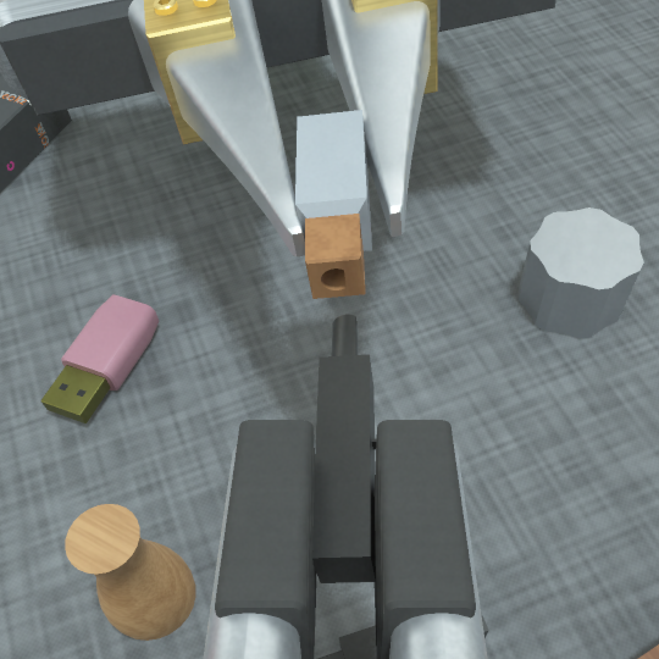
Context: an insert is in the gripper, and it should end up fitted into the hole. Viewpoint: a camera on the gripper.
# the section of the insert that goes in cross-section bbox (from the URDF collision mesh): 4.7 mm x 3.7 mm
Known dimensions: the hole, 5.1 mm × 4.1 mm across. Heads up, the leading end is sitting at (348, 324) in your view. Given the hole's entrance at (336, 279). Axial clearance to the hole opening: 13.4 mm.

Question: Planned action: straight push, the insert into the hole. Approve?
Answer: Not yet. Swing the insert's tail end 2° to the right, pivoting on its leading end. Shift the insert 1.7 mm to the left and 4.5 mm further from the camera. Then push it straight in.

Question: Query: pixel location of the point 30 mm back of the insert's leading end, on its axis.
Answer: (345, 505)

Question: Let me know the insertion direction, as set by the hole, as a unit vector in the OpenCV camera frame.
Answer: [-0.02, -0.84, 0.54]

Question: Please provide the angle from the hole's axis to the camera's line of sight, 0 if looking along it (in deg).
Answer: 46°

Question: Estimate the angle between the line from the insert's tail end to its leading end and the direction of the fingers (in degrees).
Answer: 12°

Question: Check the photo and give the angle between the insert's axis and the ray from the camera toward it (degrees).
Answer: 50°

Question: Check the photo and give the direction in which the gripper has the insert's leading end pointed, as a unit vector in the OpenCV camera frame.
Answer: [0.01, -0.85, 0.53]

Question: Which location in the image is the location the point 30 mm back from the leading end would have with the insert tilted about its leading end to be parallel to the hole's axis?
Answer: (353, 505)

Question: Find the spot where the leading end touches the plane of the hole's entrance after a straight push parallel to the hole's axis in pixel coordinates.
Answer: (346, 259)

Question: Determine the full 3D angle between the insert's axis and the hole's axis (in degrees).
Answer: 2°
